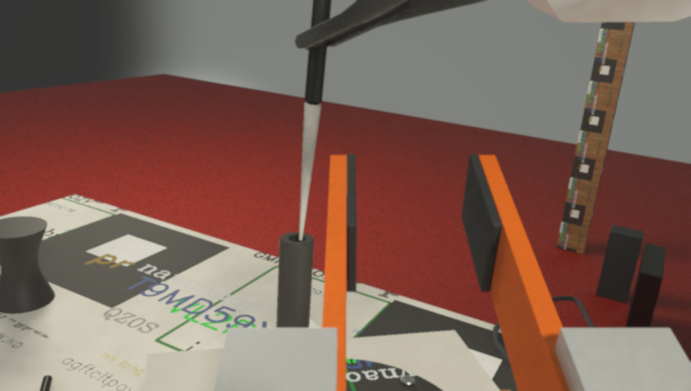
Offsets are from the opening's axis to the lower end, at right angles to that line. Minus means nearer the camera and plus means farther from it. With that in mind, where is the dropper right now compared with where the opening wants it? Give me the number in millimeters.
-1.3 mm
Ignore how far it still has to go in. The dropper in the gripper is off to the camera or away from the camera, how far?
To the camera, 1.3 mm.
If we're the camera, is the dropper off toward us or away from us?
toward us
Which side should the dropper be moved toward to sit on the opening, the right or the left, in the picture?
left
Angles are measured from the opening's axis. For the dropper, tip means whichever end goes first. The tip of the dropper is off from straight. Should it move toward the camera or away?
away
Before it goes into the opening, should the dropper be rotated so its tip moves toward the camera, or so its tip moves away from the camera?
It should be rotated so its tip moves away from the camera.
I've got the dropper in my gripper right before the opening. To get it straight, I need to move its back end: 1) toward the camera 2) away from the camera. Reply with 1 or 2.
1
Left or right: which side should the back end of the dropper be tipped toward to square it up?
Left
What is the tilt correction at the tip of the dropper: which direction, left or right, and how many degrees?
Right, 2°
